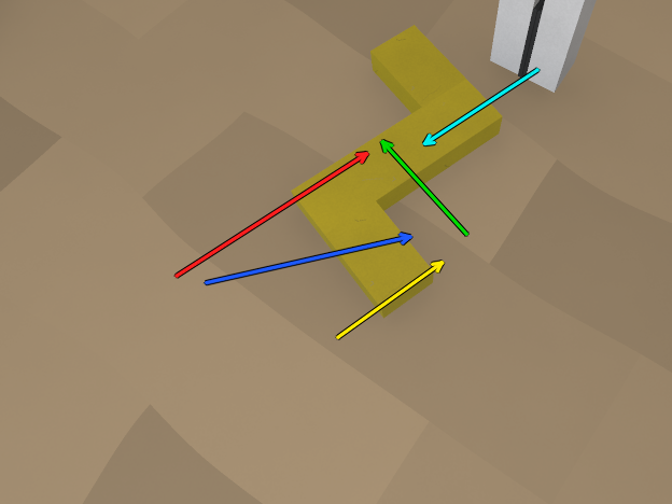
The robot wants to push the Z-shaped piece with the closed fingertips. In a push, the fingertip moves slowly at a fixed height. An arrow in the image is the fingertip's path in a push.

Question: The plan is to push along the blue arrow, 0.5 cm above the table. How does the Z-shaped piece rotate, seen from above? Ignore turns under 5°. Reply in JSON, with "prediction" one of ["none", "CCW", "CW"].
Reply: {"prediction": "CCW"}
